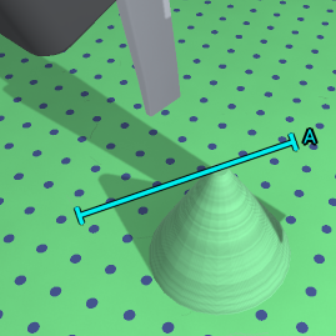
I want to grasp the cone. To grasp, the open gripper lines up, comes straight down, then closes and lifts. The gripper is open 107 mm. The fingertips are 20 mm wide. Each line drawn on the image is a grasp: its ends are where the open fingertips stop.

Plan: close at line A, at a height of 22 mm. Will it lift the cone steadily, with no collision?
No
